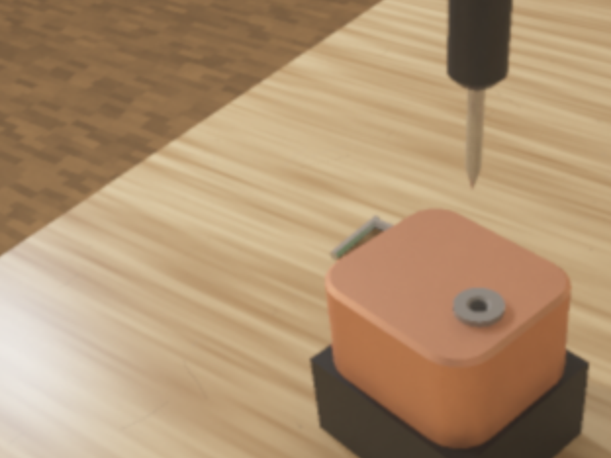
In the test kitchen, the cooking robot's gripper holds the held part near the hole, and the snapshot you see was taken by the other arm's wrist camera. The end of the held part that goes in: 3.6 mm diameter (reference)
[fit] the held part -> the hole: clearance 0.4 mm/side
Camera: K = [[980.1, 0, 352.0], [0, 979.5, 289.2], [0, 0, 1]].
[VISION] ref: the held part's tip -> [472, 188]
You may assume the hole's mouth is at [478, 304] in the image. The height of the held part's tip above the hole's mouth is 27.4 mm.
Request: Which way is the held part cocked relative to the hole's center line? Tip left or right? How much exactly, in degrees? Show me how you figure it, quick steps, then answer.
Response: Tip at [472, 188]
30 mm back along its center line: [477, 59]
If it were straight, that would be at [473, 61]
The difference has a component of 4.8 px right
At about 5.14 px/mm, that's 4.8 / 5.14 = 0.9 mm
Its tail end leans asin(0.9 / 30) = 2° that way, so its tip points left
Answer: Left, 2 deg
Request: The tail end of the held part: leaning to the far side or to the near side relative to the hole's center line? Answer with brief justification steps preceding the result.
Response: If it were straight, the held part would be seen about 55° from end-on
It's seen about 57° from end-on
Its tail end leans 57 - 55 = 2° to the far side, so its tip points to the near side
Answer: Far side
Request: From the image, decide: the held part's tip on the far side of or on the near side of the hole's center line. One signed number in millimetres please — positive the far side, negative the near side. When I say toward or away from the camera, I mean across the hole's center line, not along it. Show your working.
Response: Tip at [472, 188], hole at [478, 304]
Gap along the axis ≈ 27.4 mm
Pushed straight in, it lands at [471, 284]
Its miss has a component of 19.2 px to the far side
Scale that way ≈ 2.83 px/mm
Offset = 19.2 / 2.83 = 6.8 mm
Answer: 6.8
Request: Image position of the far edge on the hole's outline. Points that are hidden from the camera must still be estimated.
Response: [478, 297]
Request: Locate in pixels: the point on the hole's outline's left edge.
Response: [469, 304]
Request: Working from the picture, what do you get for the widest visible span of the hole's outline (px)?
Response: 20 px
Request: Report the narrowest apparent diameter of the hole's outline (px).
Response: 13 px
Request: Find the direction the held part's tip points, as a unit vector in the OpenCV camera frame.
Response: [0.04, 0.78, 0.63]
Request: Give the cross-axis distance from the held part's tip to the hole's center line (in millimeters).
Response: 7.0 mm
